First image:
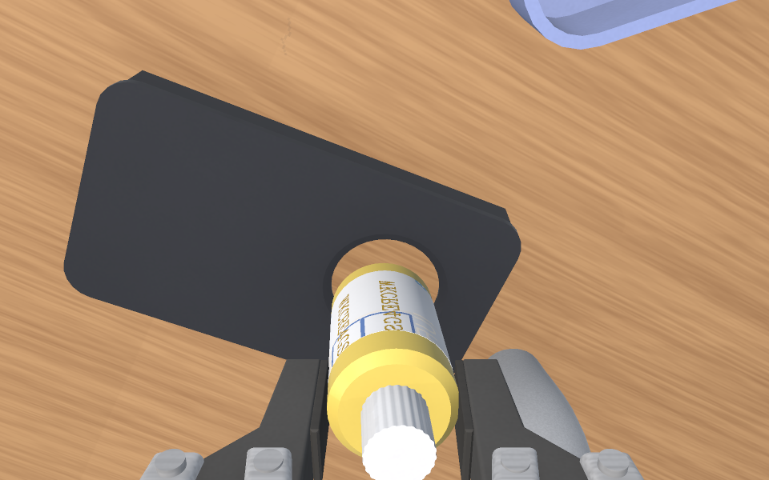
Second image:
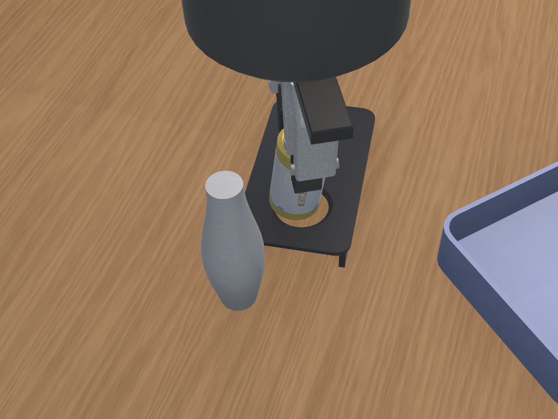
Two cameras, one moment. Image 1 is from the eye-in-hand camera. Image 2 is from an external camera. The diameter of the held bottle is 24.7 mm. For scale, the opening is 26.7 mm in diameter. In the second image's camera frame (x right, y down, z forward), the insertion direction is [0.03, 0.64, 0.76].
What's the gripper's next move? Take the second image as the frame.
Swing the held bottle's tail end 8 degrees to the left and 2 degrees further from the camera, pivoting on its leading end. Shift the held bottle 4 mm to the right. Then slide it straight in.
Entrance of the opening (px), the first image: x=385, y=289
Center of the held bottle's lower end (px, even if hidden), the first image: x=382, y=306
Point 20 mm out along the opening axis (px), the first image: x=384, y=337
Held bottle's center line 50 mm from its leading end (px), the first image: x=396, y=430
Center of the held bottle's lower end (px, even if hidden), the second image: x=293, y=202
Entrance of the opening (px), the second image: x=301, y=204
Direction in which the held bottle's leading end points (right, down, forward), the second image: [-0.10, 0.61, 0.79]
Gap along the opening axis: 2 mm
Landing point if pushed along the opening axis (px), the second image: x=293, y=204
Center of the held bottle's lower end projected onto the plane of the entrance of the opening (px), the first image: x=382, y=303
